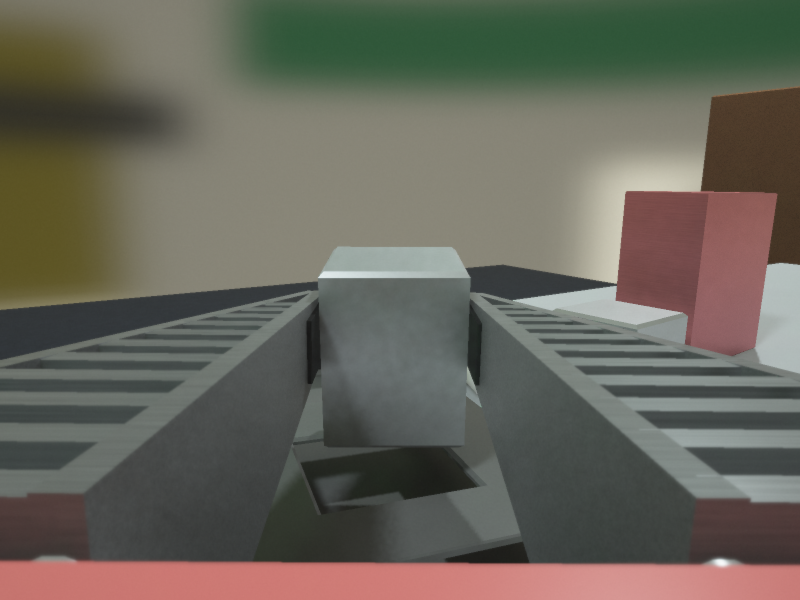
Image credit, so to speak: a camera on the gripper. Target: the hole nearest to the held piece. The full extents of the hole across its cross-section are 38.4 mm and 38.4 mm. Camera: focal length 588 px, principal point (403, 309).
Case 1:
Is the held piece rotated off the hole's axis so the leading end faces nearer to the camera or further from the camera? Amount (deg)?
4° further
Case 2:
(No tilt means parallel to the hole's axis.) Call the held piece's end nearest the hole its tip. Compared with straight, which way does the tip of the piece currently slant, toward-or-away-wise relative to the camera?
Away from the camera
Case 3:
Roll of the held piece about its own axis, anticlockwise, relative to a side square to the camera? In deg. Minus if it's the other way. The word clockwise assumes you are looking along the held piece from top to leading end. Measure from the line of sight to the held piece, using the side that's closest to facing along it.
0
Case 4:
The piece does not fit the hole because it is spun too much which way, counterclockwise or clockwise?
clockwise
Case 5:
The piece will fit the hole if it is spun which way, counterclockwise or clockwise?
counterclockwise
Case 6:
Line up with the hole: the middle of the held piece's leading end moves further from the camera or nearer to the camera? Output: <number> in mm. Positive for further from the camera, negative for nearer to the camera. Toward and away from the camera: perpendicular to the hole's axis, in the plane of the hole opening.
-9.0
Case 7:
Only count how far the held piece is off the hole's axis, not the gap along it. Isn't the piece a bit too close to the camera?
No
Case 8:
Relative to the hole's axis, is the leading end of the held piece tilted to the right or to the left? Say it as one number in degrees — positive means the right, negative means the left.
+1
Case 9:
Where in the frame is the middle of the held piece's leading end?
(394, 418)
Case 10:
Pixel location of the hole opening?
(379, 460)
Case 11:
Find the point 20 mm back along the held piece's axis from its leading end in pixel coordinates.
(394, 347)
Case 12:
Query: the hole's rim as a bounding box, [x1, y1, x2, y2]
[292, 422, 481, 511]
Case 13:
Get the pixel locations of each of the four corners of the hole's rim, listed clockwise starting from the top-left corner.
(292, 439), (422, 422), (481, 484), (321, 511)
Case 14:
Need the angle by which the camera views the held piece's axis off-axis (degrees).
63
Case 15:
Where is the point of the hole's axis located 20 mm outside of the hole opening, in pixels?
(380, 385)
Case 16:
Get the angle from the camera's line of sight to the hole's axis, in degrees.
64
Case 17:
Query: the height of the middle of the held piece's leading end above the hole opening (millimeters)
7.7
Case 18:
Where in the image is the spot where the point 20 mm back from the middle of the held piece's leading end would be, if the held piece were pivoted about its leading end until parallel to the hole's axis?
(395, 346)
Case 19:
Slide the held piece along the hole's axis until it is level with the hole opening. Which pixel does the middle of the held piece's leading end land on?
(394, 444)
